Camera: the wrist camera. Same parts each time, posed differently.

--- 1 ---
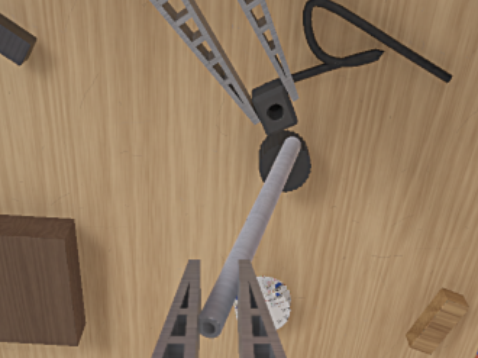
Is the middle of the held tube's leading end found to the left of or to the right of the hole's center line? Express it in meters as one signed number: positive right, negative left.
0.0038
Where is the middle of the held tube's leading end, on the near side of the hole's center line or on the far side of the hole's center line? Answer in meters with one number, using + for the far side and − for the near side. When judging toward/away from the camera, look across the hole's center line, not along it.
0.0017
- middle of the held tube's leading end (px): (292, 145)
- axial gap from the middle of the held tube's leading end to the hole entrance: 0.0412 m

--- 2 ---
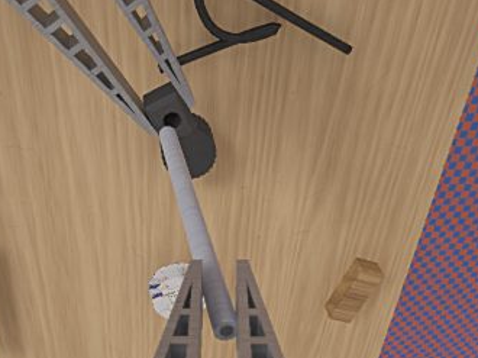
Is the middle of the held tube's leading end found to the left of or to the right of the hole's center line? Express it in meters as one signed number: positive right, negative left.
-0.0033
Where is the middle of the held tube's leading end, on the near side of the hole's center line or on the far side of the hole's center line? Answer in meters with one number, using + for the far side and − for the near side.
0.0009
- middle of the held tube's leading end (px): (167, 134)
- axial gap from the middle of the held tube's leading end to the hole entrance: 0.0100 m

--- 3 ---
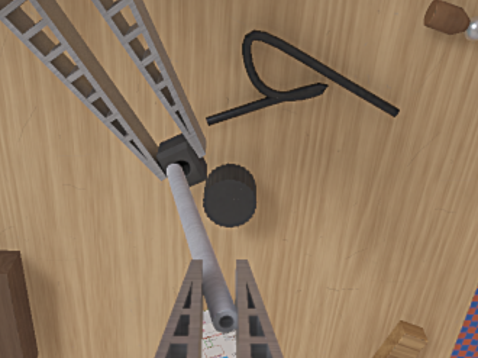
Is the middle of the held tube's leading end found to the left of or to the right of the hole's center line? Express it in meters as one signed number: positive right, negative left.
-0.0033
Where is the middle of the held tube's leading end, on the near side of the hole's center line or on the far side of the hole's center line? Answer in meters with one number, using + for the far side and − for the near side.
-0.0021
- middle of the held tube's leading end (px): (174, 171)
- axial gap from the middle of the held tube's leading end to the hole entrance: 0.0089 m

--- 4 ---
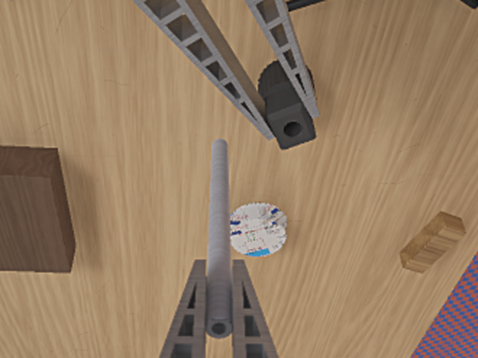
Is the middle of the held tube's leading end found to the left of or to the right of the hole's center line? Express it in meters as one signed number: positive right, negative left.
-0.0329
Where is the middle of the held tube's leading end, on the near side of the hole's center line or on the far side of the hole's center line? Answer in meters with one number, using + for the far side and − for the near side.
0.0002
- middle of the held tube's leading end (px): (219, 146)
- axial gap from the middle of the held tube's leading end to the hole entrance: 0.0044 m

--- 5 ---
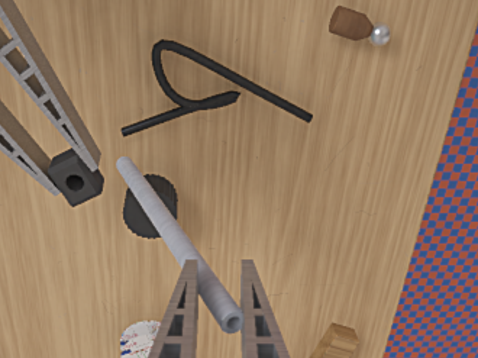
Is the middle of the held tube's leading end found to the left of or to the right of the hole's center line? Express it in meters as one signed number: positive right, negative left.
0.0194
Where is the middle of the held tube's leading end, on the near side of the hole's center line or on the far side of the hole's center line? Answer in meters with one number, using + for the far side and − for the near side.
-0.0170
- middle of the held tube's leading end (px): (124, 164)
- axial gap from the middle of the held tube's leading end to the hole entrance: 0.0054 m
